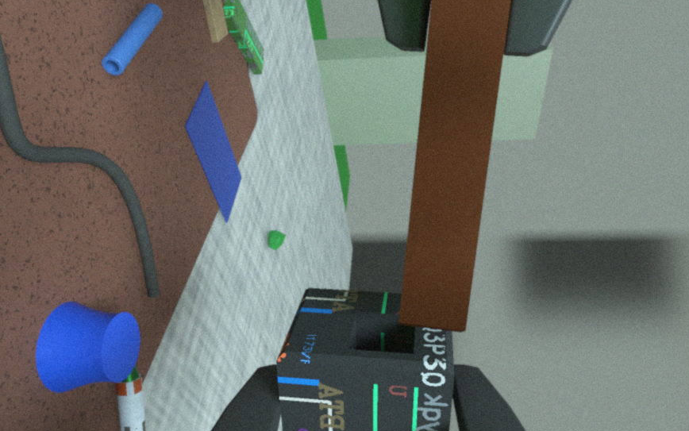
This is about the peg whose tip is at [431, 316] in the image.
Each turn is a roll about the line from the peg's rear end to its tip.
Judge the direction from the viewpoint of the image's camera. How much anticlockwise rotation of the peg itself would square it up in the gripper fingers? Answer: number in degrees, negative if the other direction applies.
-13.3
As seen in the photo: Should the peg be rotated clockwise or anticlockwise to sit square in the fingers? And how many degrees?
13.3° clockwise
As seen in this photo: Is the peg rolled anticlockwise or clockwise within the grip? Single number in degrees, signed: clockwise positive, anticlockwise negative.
-13.3
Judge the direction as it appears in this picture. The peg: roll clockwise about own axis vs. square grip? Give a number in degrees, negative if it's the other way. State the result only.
-13.3
